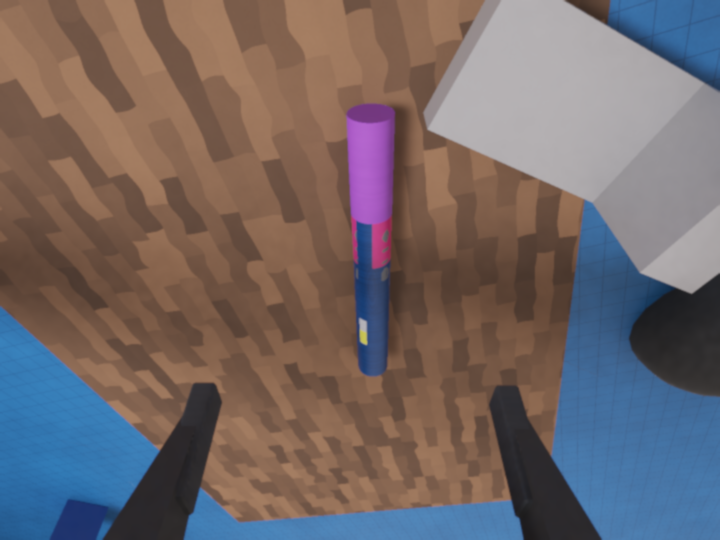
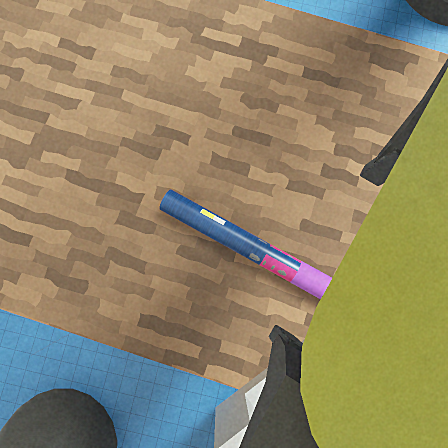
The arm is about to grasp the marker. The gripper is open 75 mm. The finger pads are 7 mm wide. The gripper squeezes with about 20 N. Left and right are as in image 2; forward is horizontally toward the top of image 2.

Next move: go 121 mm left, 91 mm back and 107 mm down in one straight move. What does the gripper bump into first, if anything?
The dome
